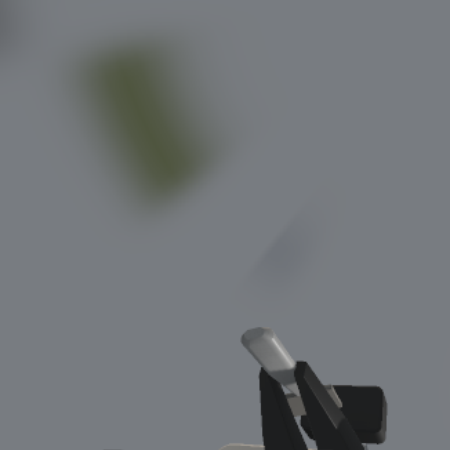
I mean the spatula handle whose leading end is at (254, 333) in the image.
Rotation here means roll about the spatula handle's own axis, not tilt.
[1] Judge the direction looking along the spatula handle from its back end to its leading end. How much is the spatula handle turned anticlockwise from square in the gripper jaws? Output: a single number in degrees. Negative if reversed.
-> -15

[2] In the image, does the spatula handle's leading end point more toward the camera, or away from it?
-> toward

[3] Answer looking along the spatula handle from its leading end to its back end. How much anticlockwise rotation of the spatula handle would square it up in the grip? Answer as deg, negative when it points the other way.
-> -15

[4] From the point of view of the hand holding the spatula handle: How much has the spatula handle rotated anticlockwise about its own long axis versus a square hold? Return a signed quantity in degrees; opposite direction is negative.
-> -15

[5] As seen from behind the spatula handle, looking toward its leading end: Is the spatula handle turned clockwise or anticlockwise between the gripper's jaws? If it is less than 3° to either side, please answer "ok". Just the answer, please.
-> clockwise
